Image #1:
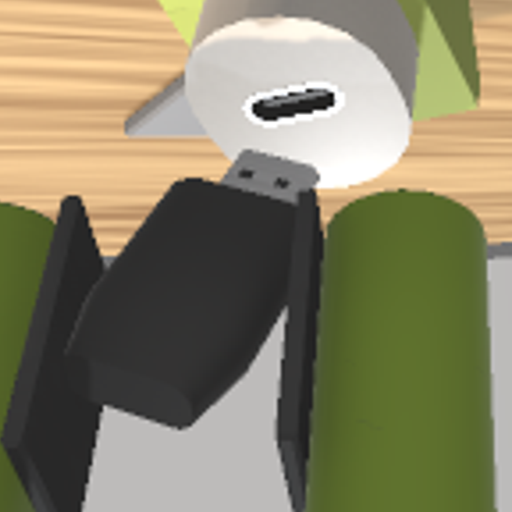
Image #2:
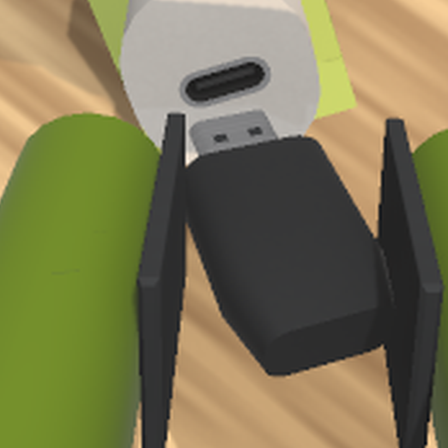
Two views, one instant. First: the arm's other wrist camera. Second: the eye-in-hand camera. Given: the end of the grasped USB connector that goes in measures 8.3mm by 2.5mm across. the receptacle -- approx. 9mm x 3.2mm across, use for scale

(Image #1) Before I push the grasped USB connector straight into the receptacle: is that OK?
No. Tilt the grasped USB connector's tail end 18 degrees right and 3 degrees farther from the camera, pivoting on its leading end. Roll it 18 degrees counterclockwise, as seen from its tail end. Then guide it straight in.
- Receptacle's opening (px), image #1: [293, 104]
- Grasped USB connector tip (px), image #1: [280, 165]
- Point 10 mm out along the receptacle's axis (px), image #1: [277, 183]
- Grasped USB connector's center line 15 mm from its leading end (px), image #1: [203, 279]
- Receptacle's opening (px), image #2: [225, 82]
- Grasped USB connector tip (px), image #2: [227, 123]
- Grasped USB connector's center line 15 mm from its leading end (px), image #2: [278, 229]
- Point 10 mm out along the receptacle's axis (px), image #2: [227, 134]
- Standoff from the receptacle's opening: 7.9 mm
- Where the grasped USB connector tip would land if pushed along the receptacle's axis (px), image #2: [225, 82]
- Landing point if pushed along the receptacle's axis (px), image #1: [293, 103]
